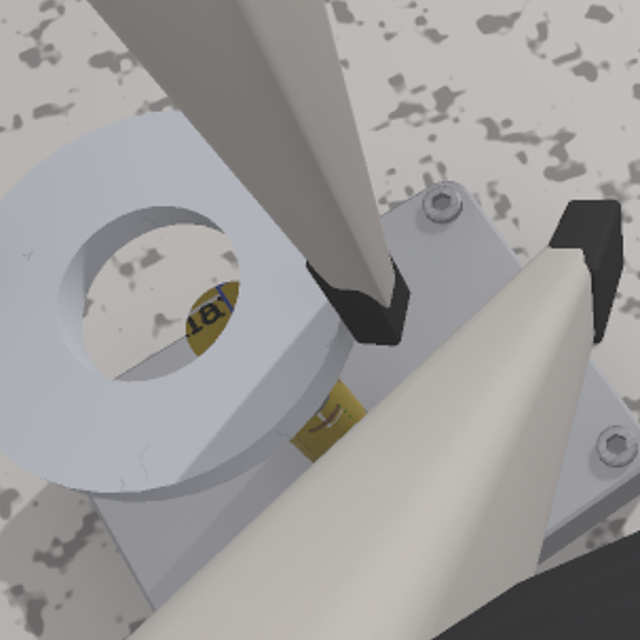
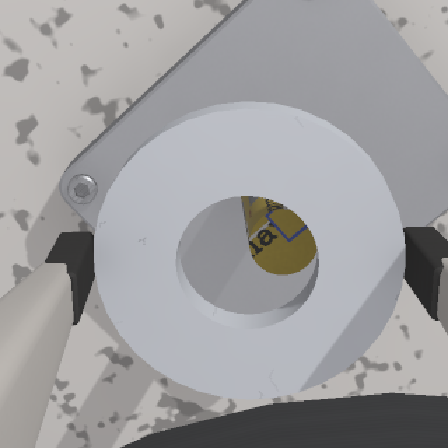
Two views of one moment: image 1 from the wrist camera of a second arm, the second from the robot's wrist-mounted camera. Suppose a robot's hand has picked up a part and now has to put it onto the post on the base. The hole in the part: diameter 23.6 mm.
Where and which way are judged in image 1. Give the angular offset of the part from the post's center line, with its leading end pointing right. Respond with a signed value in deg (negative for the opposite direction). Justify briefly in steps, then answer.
Leading end at (170, 307)
10 mm back along its center line: (132, 280)
If it were straight, that would be at (139, 277)
The difference has a component of 6.7 px left
At about 8.15 px/mm, that's 6.7 / 8.15 = 0.8 mm
Its rear end leans asin(0.8 / 10) = 5° that way, so its leading end points right
Answer: +5
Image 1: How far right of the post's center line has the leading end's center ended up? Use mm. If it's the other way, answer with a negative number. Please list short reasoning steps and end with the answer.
Leading end at (170, 307), post at (232, 322)
Gap along the axis ≈ 4.4 mm
Pushed straight on, it lands at (183, 319)
Its miss has a component of 49.2 px left
Scale that way ≈ 7.55 px/mm
Offset = 49.2 / 7.55 = 6.5 mm
Answer: -6.5
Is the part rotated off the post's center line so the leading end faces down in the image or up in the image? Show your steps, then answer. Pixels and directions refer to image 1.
Leading end at (170, 307)
10 mm back along its center line: (132, 280)
If it were straight, that would be at (139, 277)
The difference has a component of 3.1 px down in the image
At about 7.58 px/mm, that's 3.1 / 7.58 = 0.4 mm
Its rear end leans asin(0.4 / 10) = 2° that way, so its leading end points up in the image
Answer: Up
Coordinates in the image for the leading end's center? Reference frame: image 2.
(247, 251)
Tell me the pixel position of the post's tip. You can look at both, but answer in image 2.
(283, 242)
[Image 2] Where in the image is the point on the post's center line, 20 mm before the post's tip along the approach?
(295, 281)
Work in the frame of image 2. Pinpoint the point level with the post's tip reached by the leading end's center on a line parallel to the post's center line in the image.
(246, 244)
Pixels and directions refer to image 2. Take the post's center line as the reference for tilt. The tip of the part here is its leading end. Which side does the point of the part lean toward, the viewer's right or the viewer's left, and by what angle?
The viewer's right, 5°
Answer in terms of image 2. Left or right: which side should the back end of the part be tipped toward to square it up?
Right
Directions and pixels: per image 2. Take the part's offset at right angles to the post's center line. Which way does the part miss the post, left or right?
left
